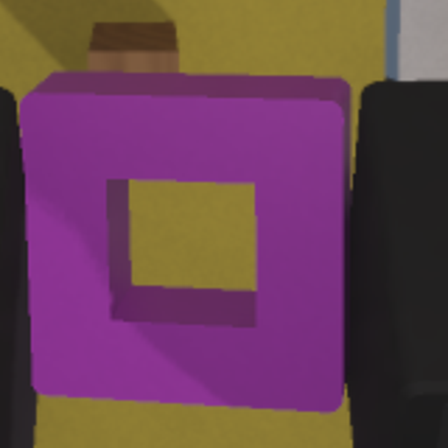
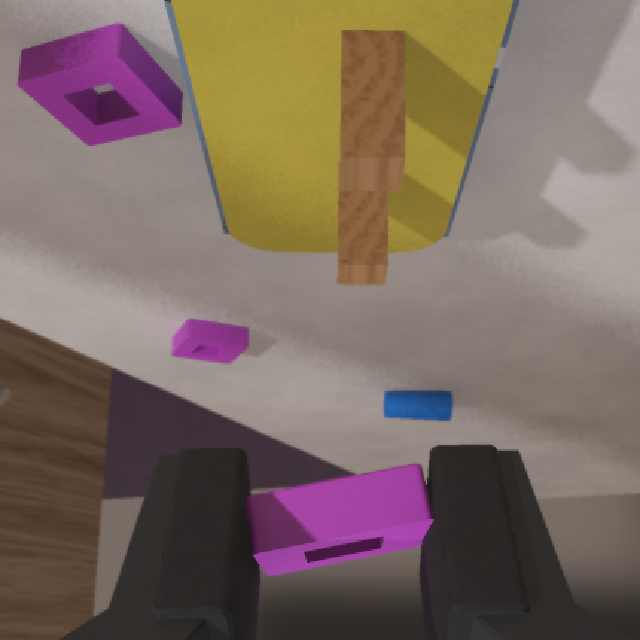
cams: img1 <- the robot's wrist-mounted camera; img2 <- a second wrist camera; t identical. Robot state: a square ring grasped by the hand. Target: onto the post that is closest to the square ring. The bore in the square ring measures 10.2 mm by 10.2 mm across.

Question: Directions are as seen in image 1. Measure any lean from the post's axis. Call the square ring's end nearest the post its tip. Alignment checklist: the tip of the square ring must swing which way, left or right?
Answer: left
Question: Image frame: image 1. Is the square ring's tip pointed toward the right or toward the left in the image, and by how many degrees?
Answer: Toward the right, 11.6°
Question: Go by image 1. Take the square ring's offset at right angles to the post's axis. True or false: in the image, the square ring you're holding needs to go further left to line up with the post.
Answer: True
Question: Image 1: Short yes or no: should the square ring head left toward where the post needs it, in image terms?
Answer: Yes
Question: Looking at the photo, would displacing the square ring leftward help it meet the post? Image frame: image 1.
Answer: Yes
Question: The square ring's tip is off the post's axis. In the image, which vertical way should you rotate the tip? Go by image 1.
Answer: Down
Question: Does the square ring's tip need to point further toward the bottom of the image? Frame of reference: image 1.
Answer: Yes
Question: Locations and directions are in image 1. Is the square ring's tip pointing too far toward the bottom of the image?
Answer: No
